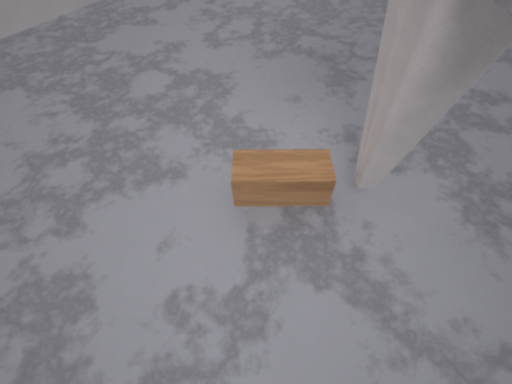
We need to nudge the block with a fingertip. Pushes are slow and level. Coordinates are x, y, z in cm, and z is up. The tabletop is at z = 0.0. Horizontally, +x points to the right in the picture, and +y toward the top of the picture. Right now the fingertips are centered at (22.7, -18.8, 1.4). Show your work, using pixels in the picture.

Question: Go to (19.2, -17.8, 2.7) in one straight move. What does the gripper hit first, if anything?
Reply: Path of the gripper's tip: (363, 183) to (305, 156)
Height above the table: 1.4 cm to 2.7 cm
After 1.6 cm, a finger hits the block at (333, 172).
Answer: The block
